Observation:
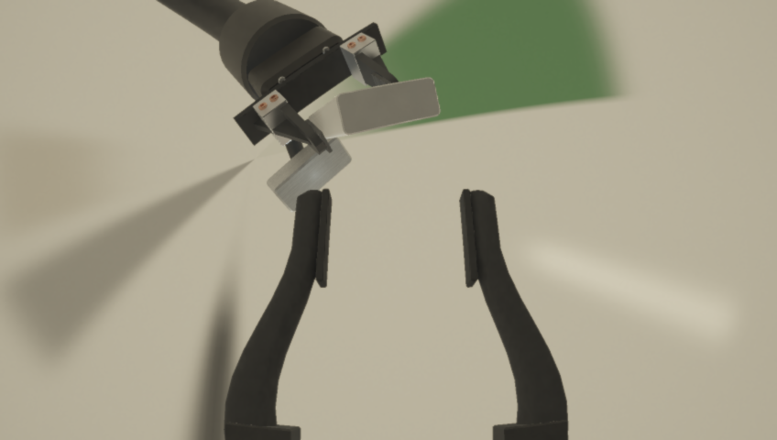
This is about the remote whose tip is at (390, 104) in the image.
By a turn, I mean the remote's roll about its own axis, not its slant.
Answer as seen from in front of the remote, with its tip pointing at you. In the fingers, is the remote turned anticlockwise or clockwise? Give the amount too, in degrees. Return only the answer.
Clockwise, 23°
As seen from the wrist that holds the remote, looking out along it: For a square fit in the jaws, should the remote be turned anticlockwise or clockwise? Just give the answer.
Clockwise
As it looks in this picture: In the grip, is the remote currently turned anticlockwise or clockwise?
Clockwise
